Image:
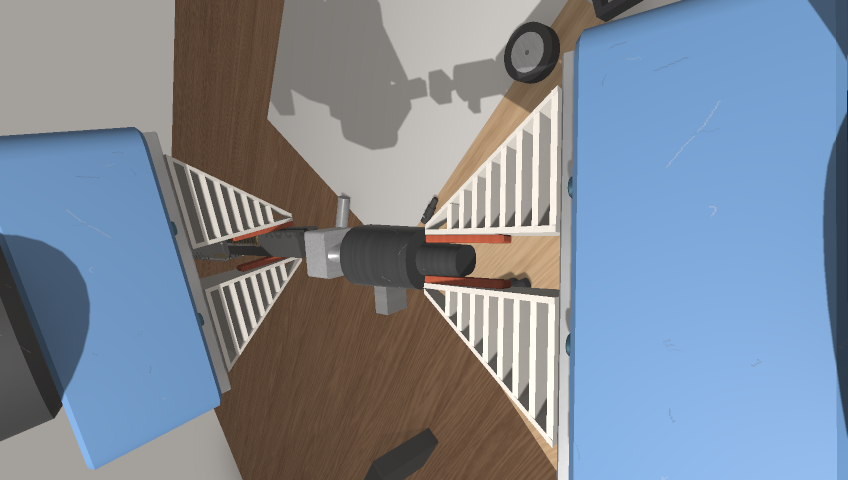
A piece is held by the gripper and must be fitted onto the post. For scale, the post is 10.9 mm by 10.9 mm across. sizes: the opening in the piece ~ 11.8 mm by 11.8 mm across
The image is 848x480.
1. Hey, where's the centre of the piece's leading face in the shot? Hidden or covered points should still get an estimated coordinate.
(323, 251)
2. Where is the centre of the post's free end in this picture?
(309, 241)
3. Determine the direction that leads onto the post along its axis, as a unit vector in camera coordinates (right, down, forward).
[-0.79, 0.00, 0.61]
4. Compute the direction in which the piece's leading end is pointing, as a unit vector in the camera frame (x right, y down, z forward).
[-0.80, -0.03, 0.60]
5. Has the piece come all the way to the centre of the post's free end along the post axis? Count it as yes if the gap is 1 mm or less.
No
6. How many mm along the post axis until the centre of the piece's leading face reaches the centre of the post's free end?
10 mm
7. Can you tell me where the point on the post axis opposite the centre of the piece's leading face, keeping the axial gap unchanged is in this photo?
(324, 241)
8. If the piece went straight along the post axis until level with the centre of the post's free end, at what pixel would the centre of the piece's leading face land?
(308, 250)
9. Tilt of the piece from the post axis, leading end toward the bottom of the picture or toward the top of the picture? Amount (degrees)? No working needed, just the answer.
Up, 1°
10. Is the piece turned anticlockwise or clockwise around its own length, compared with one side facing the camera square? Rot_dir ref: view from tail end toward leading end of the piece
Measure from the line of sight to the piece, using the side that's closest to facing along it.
Anticlockwise
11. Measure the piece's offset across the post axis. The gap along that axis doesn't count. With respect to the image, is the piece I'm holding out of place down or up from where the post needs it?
down
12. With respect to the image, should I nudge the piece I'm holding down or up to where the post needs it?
up
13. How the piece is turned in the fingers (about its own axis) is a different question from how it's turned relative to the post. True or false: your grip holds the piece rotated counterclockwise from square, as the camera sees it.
True
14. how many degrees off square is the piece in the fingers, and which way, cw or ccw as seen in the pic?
9° ccw
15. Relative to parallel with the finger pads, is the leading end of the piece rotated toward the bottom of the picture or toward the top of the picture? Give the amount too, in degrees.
Up, 1°
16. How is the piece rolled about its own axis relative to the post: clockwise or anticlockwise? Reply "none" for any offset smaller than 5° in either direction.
Clockwise
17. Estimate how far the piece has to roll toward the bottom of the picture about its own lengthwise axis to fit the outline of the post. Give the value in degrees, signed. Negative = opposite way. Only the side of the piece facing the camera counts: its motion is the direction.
8
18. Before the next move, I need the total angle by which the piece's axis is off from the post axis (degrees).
1°
